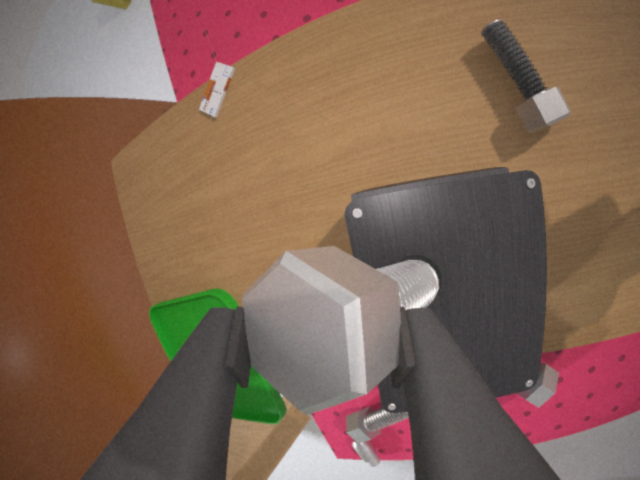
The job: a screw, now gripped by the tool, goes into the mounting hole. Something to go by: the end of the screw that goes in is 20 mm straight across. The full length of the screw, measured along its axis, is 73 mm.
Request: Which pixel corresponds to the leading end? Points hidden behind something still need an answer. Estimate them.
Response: x=415, y=283
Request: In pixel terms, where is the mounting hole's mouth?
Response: x=414, y=281
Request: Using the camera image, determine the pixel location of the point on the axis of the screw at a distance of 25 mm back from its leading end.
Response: x=390, y=296
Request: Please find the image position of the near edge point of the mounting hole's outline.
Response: x=409, y=258
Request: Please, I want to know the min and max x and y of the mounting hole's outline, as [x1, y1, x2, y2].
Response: [390, 257, 438, 304]
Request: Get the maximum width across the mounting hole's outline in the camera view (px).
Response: 49
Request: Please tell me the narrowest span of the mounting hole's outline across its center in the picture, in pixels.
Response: 46
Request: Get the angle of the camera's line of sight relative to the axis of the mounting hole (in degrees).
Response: 20
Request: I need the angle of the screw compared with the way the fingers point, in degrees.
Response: 52
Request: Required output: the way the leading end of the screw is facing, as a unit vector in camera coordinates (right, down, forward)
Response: [0.60, -0.07, 0.79]
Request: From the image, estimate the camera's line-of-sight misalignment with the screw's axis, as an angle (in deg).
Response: 22
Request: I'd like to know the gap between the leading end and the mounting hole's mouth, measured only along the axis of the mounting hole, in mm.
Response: 6.8
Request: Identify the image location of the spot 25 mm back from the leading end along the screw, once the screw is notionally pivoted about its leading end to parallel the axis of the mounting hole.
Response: x=421, y=310
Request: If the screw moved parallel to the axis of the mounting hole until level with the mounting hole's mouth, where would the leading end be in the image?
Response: x=414, y=278
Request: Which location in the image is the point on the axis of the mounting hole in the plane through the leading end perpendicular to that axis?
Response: x=415, y=287
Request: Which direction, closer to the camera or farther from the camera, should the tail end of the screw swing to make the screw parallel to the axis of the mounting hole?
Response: Farther
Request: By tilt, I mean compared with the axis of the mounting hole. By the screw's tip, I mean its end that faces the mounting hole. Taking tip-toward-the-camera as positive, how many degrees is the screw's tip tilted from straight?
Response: -15 degrees
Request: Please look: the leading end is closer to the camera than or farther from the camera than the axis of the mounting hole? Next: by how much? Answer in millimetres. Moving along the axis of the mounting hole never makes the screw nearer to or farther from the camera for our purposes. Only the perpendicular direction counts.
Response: 1.6 mm closer
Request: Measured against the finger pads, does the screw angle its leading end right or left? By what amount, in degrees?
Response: 37° right
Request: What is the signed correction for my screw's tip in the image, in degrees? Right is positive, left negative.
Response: -21°
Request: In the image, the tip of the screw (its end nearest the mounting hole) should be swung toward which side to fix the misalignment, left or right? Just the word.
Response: left
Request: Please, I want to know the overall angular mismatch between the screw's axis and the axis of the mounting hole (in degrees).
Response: 26
